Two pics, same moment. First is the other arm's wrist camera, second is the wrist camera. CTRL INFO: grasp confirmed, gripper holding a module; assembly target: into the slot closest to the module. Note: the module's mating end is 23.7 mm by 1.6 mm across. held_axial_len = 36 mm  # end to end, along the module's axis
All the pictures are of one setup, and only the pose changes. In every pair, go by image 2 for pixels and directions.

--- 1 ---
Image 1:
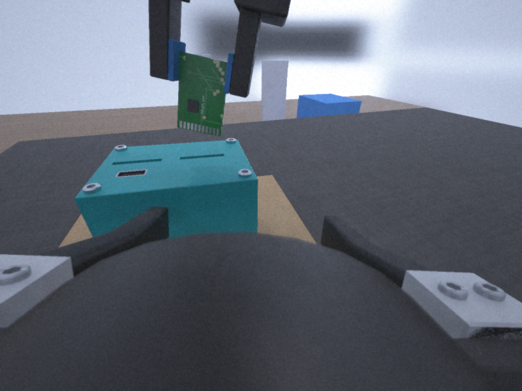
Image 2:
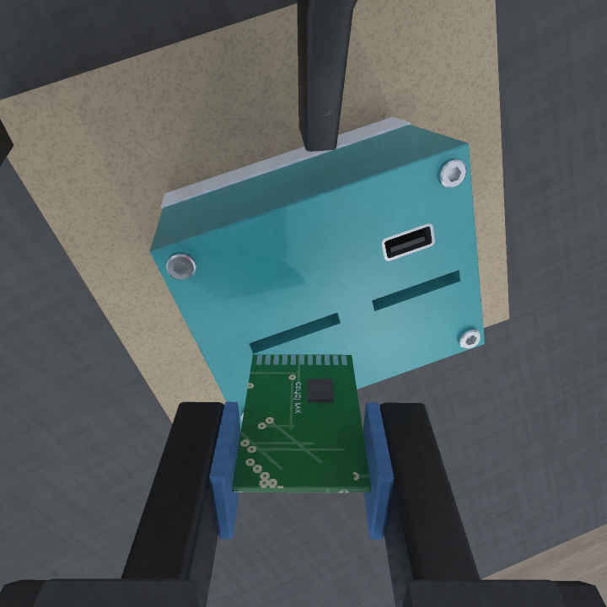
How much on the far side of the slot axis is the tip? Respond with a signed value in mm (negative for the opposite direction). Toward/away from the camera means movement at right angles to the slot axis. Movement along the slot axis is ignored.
-3.7
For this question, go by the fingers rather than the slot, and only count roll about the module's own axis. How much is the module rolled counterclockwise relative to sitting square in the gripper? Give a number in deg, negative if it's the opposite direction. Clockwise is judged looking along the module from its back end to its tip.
0

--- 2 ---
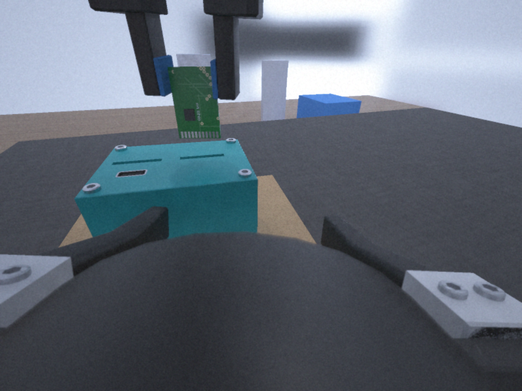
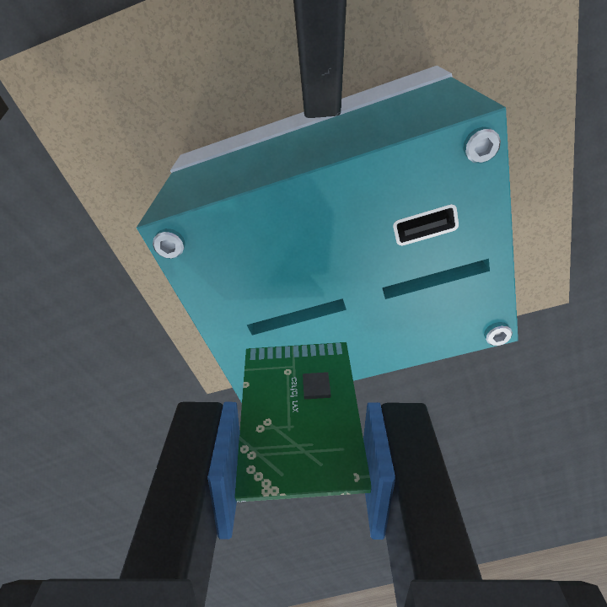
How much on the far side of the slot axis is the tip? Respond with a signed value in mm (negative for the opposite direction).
0.3
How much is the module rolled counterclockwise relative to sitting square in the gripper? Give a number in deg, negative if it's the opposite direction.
3

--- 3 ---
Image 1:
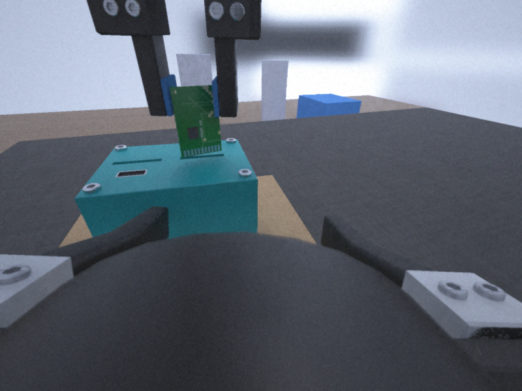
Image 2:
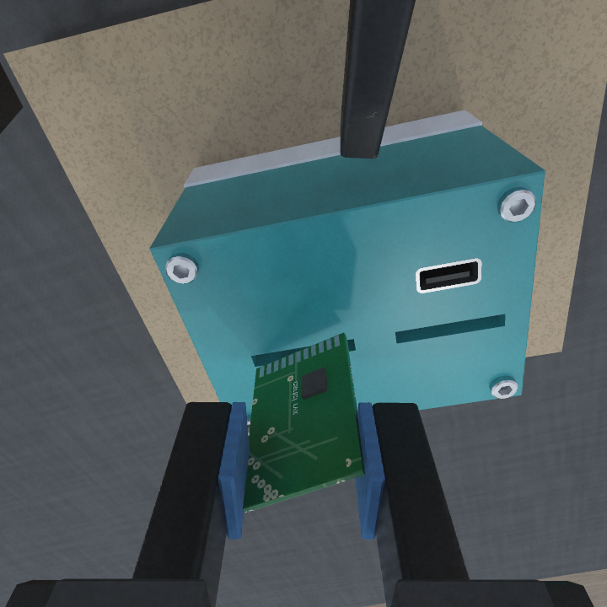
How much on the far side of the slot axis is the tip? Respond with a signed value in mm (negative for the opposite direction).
-2.7
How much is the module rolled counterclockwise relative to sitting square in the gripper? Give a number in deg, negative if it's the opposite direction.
28

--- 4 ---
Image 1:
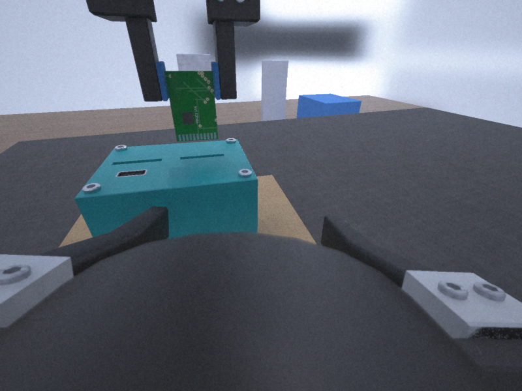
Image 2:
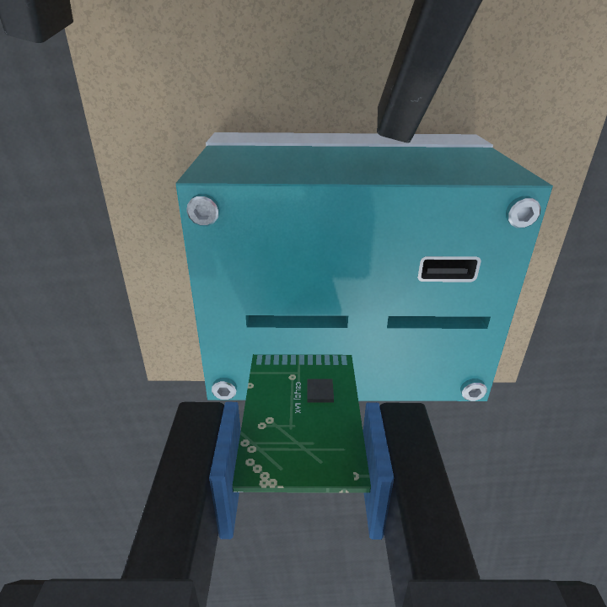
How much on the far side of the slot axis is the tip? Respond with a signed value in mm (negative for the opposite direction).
4.0
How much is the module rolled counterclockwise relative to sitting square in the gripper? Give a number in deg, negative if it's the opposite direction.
0
